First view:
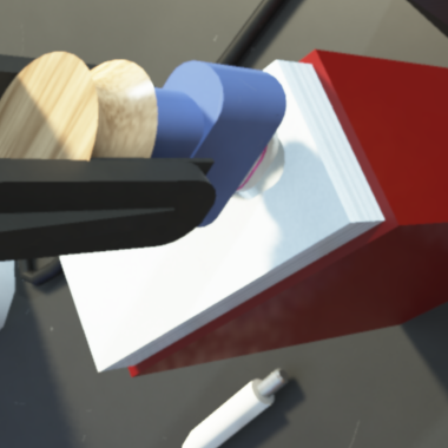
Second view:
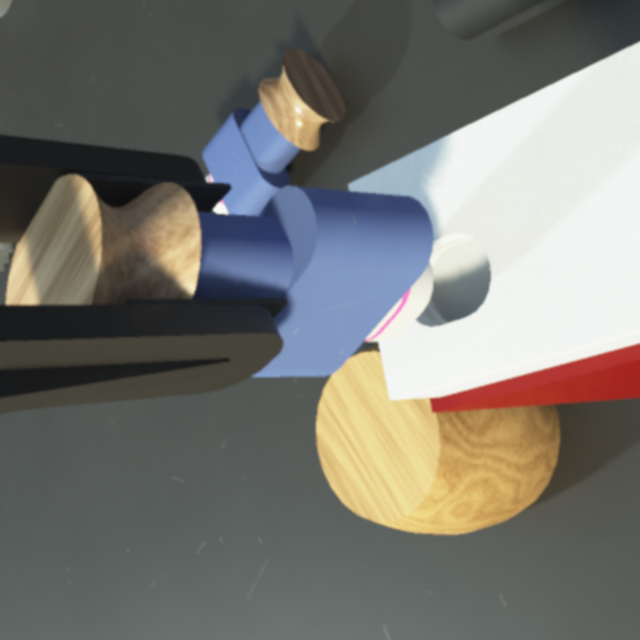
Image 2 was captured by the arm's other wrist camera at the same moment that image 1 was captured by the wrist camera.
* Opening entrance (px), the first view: (251, 164)
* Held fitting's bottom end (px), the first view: (247, 151)
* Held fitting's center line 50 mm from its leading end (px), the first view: (45, 144)
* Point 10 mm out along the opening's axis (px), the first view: (214, 164)
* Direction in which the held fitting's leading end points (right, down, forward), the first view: [0.66, 0.01, 0.75]
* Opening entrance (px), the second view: (444, 280)
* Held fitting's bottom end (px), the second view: (397, 290)
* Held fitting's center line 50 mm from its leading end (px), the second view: (64, 279)
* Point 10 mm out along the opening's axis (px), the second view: (393, 279)
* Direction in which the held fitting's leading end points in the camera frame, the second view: [0.86, 0.03, 0.51]
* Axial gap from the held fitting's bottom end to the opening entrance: 5.1 mm
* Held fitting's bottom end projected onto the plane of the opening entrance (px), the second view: (423, 290)
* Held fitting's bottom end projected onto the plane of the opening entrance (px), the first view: (265, 152)
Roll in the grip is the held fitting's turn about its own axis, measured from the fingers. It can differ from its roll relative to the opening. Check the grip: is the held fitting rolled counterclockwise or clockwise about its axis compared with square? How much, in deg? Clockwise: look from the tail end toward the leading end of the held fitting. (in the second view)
Counterclockwise, 4 deg
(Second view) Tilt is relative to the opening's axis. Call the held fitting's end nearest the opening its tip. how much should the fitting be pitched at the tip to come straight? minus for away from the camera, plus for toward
-6°
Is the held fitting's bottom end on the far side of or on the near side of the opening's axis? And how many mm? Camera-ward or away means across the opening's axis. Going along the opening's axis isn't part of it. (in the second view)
Far side, 3.7 mm
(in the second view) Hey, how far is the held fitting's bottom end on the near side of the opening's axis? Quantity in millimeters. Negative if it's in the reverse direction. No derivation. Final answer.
-3.7
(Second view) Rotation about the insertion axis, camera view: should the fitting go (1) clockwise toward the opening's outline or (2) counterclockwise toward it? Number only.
1
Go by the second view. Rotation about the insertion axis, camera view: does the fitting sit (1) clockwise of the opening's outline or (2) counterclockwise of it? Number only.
2
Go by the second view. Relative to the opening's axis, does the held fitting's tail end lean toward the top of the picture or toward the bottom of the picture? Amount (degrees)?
Up, 1 deg
